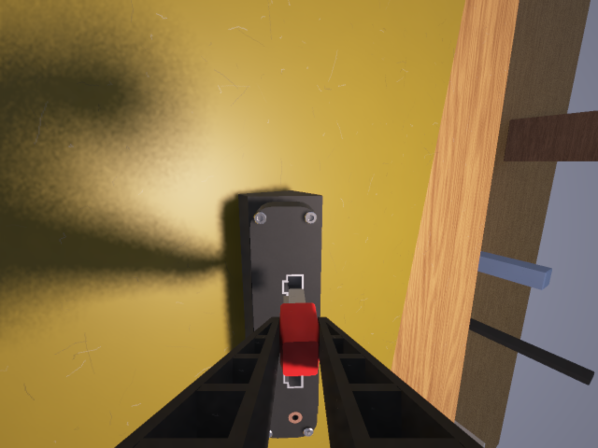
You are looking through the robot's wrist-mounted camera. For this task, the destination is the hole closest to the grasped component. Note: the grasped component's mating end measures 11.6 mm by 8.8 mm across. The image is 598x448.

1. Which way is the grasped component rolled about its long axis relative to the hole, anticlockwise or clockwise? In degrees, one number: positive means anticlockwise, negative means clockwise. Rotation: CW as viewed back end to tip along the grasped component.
0.0
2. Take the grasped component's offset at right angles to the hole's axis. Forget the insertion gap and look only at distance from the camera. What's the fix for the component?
Move it away from the camera.
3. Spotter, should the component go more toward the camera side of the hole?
No
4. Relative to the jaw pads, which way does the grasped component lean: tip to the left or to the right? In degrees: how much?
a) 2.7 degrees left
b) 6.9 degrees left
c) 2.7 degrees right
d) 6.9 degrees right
a
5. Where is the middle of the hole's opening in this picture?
[294, 286]
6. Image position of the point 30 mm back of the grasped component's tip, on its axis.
[299, 345]
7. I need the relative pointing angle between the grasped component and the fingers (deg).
13.3 degrees
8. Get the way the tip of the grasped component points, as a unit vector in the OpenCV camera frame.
[-0.05, -0.22, 0.97]
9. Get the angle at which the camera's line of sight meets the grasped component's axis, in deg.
29.0 degrees
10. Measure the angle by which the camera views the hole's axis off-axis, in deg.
26.3 degrees
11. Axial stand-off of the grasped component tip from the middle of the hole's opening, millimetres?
22.4 mm
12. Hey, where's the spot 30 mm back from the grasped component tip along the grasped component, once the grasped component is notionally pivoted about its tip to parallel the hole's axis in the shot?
[299, 345]
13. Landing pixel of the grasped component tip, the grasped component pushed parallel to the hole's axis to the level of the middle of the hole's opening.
[294, 279]
